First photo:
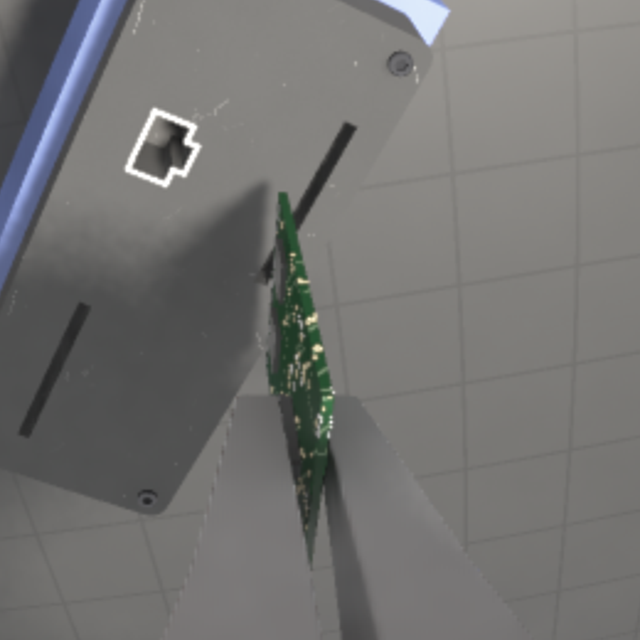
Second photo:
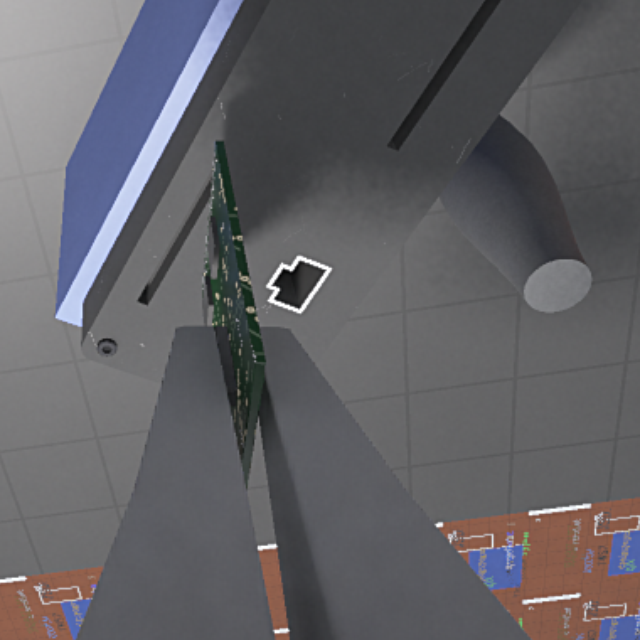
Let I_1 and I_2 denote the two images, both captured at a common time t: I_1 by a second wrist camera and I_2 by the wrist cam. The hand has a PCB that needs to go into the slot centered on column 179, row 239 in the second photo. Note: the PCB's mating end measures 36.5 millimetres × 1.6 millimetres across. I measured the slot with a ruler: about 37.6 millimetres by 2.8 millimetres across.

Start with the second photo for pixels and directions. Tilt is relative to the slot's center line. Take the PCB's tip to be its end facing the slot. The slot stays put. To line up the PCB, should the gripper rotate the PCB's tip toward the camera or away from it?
Rotate the tip 2° away from the camera.

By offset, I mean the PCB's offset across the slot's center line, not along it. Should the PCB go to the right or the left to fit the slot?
It should go to the left.

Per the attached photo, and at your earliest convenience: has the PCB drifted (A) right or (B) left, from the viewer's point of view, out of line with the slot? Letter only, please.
A

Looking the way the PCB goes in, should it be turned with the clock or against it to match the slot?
With it

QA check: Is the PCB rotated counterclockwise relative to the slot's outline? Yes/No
Yes

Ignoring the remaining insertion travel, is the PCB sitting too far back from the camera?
No.
